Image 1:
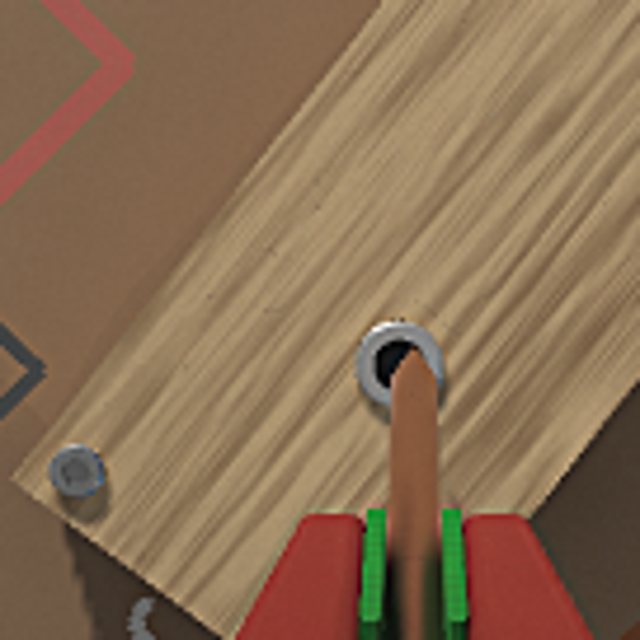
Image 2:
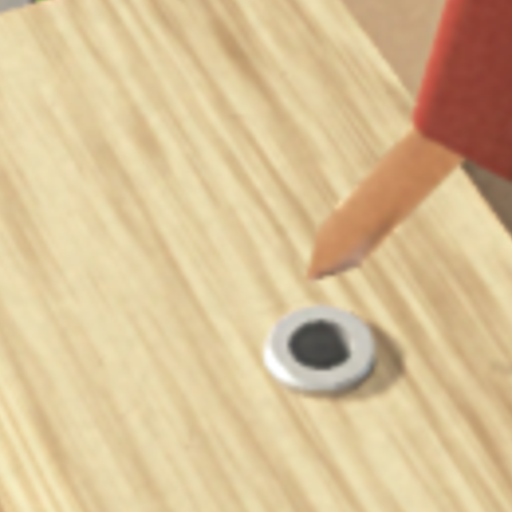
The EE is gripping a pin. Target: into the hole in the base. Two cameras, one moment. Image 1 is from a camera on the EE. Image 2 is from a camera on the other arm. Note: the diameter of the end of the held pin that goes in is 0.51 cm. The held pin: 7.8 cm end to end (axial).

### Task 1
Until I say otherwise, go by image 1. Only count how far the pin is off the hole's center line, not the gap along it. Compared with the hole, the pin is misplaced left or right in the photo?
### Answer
Right
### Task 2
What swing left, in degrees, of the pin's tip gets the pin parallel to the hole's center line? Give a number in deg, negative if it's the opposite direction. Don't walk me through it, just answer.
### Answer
+4
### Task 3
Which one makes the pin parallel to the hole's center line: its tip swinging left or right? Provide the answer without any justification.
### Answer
Left
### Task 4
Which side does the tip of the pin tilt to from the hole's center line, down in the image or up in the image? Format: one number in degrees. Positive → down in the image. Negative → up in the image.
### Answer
-27
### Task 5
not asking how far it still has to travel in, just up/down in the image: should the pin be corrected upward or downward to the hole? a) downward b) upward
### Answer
a
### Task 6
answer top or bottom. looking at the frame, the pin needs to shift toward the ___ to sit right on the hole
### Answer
bottom
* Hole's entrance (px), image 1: (399, 365)
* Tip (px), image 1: (414, 351)
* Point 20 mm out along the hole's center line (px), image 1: (413, 369)
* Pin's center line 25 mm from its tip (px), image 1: (414, 465)
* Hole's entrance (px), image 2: (321, 344)
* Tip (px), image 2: (309, 278)
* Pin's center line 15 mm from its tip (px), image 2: (375, 209)
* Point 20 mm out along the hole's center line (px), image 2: (323, 195)
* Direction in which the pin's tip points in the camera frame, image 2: [-0.41, 0.30, 0.86]
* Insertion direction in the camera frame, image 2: [-0.04, 0.58, 0.81]
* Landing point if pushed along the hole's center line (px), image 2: (309, 330)
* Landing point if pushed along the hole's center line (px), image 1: (408, 350)
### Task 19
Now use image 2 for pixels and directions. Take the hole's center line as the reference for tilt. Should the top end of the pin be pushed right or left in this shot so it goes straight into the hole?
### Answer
Left.
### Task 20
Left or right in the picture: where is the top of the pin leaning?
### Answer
Right
